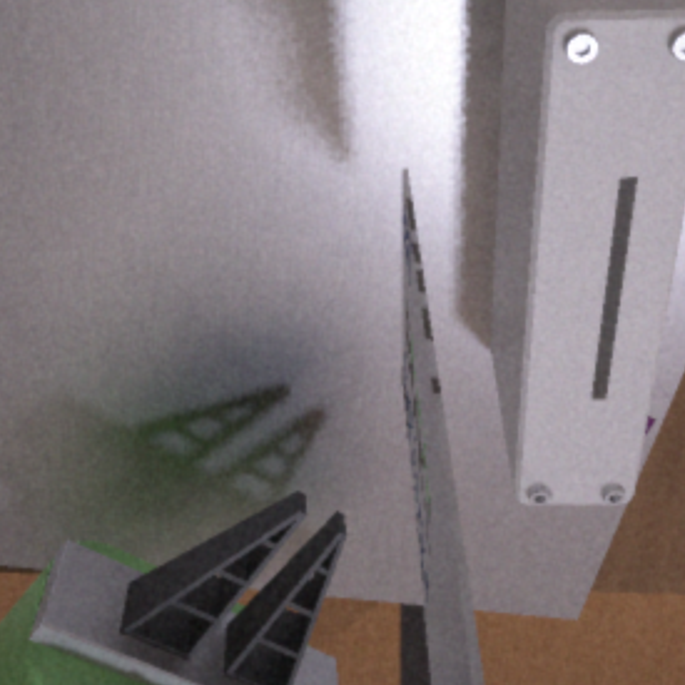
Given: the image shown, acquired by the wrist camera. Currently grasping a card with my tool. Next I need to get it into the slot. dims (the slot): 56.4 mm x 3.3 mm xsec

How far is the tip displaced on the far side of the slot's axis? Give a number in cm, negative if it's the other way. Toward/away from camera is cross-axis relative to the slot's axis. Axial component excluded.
-2.05
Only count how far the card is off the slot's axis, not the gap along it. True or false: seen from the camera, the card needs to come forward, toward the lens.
False
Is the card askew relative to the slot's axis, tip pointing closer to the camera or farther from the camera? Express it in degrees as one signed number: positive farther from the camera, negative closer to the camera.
-6
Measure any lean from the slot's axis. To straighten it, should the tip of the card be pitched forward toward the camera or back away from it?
The tip should be pitched back away from the camera.
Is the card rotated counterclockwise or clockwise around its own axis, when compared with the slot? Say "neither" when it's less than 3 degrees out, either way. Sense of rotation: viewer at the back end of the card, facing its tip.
neither
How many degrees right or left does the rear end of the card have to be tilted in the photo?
3° left.
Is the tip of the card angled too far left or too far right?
Too far left
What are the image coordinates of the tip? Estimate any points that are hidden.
[404, 287]
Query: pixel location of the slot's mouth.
[612, 298]
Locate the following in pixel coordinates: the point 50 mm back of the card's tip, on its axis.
[442, 615]
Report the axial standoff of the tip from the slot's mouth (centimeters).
0.98 cm
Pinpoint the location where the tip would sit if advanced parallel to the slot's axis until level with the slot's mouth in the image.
[404, 252]
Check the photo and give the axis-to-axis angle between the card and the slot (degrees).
7 degrees
